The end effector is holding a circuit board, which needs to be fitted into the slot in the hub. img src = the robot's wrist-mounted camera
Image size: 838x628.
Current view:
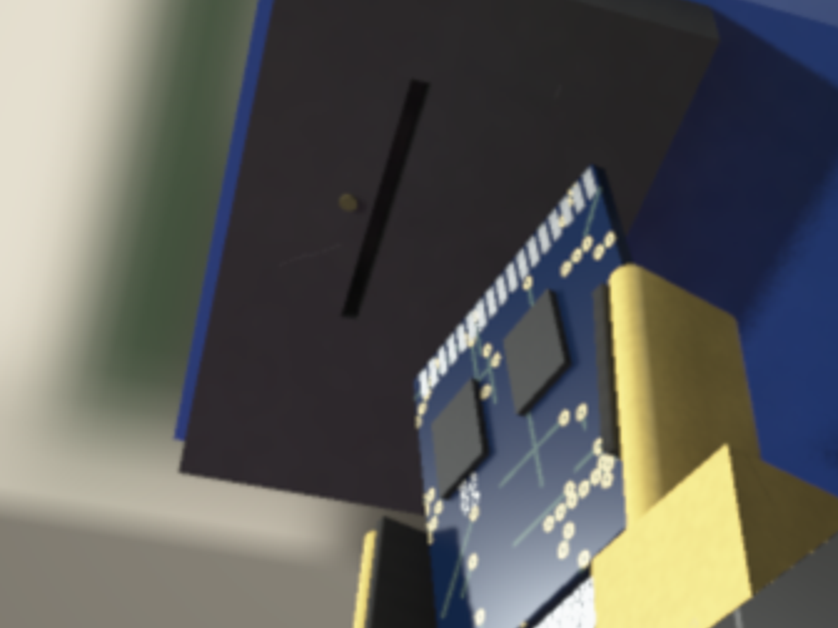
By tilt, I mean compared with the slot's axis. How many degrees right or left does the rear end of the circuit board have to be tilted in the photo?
7° left.
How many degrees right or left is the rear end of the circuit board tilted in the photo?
7° right.
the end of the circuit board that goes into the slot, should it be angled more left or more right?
right
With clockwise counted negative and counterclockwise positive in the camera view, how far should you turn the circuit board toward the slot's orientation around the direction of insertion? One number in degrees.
+16°
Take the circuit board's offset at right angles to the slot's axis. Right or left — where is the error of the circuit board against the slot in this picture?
Right
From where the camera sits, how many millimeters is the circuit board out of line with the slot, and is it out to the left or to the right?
13.6 mm, to the right
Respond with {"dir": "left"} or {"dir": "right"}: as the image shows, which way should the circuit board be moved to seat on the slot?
{"dir": "left"}
